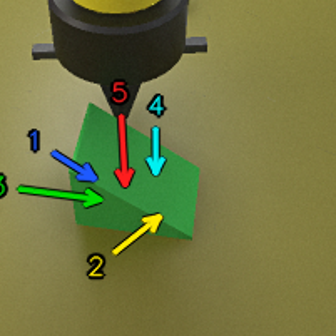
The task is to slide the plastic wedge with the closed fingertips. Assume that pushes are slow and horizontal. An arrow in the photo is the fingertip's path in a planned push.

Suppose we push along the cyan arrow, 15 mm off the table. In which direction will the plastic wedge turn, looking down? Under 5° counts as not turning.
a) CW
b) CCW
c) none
a
